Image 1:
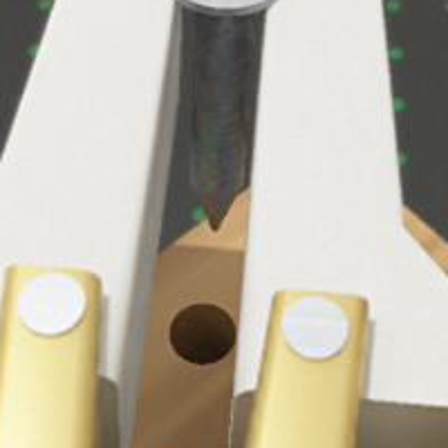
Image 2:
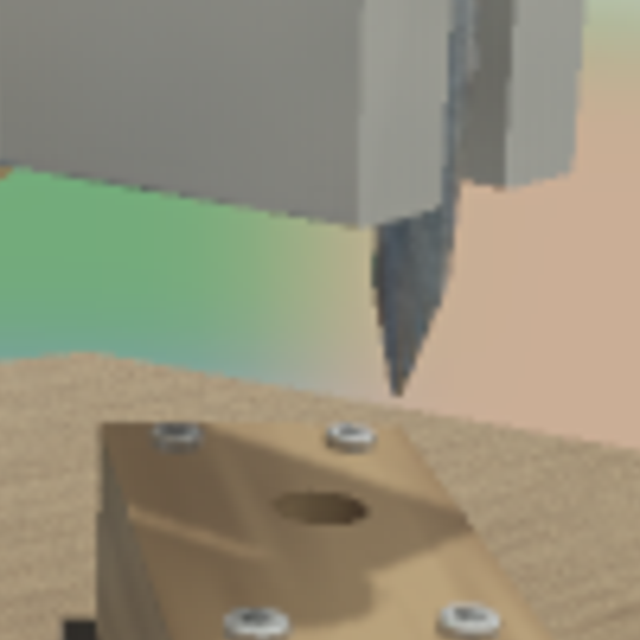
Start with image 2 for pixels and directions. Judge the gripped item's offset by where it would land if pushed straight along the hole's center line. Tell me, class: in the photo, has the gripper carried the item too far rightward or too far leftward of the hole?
It has carried it too far rightward.

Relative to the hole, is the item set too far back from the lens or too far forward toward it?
Too far forward toward the lens, 3.8 mm.

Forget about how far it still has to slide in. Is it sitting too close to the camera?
Yes

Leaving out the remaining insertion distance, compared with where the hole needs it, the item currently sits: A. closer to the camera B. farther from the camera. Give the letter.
A

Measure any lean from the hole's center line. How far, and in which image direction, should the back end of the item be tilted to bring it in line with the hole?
2.1° to the left

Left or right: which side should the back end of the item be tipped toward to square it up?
Left

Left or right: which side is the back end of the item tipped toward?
Right
